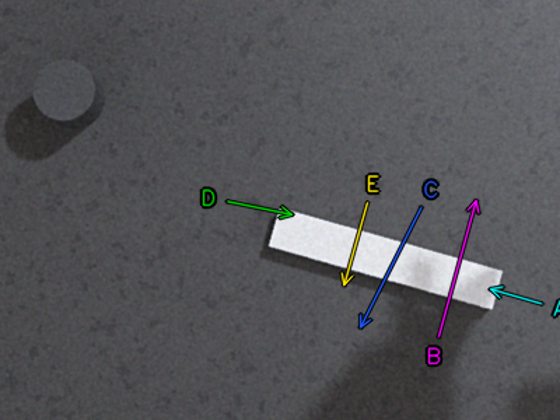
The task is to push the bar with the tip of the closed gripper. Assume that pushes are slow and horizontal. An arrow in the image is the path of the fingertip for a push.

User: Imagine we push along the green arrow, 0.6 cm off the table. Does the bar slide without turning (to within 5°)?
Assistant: Yes.
